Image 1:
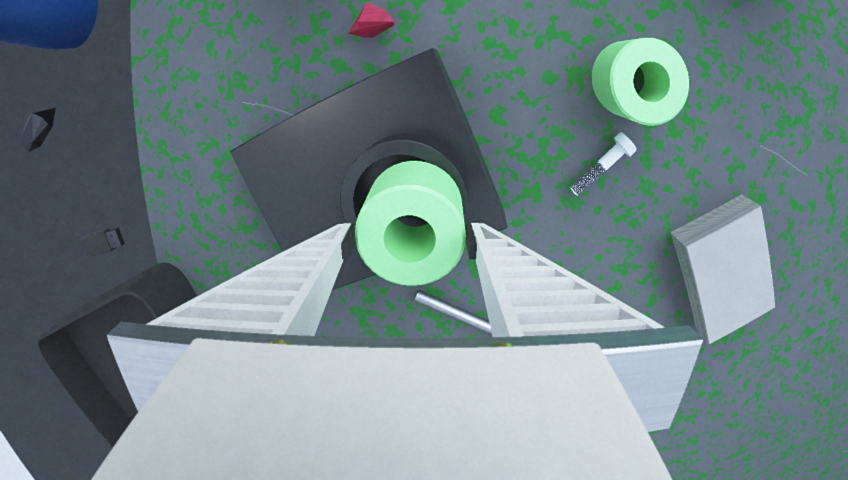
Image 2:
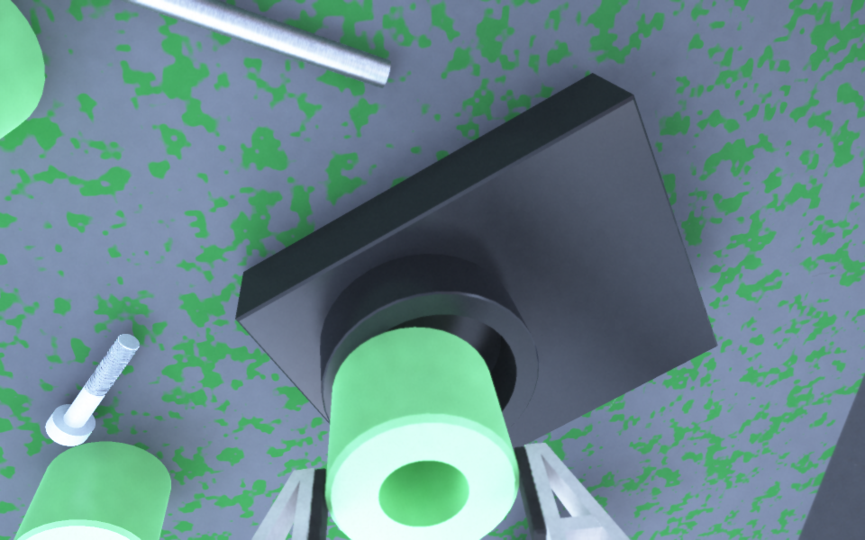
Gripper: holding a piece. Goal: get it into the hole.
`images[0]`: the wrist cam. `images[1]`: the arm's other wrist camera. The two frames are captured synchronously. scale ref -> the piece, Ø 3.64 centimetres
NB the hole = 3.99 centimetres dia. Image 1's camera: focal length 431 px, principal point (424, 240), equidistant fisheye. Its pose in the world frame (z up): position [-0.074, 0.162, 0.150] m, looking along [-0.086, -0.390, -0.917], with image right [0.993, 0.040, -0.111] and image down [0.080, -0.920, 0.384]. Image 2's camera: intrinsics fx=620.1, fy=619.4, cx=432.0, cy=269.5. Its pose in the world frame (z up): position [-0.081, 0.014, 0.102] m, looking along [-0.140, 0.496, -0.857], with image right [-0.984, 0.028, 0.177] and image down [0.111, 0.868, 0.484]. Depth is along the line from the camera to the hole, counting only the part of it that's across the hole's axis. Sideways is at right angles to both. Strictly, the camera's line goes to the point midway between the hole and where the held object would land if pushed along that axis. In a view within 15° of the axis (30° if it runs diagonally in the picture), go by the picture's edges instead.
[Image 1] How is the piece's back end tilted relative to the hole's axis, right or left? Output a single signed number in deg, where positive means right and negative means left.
5.1
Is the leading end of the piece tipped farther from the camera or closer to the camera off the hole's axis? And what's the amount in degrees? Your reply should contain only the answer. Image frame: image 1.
Closer, 0.8°
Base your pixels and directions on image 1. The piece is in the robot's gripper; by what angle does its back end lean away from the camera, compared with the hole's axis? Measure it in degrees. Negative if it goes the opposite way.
0.8
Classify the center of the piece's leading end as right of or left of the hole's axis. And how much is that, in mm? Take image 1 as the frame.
Right, 4.7 mm
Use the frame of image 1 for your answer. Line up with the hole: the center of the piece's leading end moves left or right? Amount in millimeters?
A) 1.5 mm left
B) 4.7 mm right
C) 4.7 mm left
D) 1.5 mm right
C
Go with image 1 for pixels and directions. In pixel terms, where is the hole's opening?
(402, 204)
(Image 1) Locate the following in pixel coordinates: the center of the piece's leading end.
(414, 206)
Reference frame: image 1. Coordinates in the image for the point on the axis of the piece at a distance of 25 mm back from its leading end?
(410, 233)
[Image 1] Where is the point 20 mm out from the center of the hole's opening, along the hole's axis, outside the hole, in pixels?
(393, 222)
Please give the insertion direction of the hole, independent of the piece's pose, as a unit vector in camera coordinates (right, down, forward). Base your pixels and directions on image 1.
[0.11, -0.38, 0.92]
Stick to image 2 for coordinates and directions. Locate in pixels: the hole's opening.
(433, 386)
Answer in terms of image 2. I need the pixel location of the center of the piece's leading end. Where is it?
(412, 395)
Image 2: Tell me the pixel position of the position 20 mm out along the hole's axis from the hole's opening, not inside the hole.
(451, 450)
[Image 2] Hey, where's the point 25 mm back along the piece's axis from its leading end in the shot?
(422, 477)
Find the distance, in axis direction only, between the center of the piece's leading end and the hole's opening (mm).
1.8 mm
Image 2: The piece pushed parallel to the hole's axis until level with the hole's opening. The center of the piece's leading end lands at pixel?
(411, 390)
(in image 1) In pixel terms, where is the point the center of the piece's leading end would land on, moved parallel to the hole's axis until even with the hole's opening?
(415, 205)
